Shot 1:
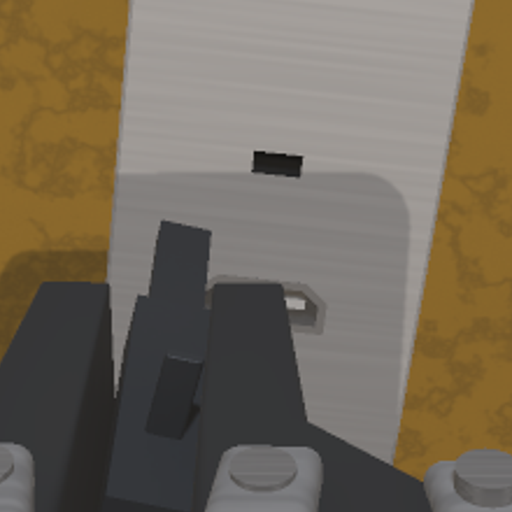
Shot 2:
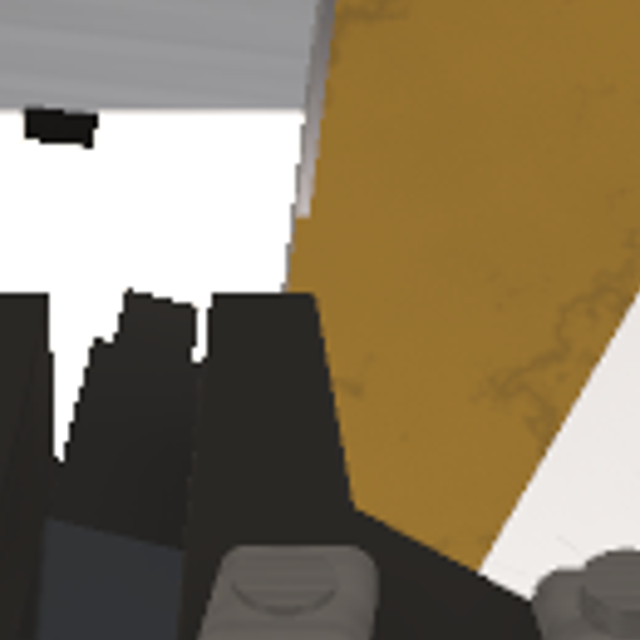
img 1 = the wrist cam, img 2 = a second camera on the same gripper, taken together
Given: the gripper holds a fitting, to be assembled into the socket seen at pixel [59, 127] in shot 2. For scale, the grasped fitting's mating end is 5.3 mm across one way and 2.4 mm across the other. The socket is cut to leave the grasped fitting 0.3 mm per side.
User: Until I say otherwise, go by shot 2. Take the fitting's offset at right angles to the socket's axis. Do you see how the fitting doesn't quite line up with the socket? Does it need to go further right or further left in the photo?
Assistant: It needs to go further left.
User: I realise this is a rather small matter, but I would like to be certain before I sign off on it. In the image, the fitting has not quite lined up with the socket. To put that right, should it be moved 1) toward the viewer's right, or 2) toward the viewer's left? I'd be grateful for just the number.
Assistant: 2
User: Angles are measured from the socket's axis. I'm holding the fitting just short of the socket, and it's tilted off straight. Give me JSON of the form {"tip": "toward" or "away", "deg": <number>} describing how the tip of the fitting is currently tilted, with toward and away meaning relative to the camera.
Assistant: {"tip": "away", "deg": 6.3}
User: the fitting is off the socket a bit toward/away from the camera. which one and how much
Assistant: away, 2 mm
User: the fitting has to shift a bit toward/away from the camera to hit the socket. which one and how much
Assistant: toward, 2 mm
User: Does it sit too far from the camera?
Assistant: Yes.
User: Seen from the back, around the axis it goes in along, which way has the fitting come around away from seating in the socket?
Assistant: Clockwise
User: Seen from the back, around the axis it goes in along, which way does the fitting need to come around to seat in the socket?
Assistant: Counterclockwise
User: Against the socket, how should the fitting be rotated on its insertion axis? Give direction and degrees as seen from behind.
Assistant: Anticlockwise 7.3°
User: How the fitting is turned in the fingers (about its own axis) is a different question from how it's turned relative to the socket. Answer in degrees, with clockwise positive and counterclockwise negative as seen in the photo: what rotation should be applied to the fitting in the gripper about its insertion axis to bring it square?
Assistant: -14.1°
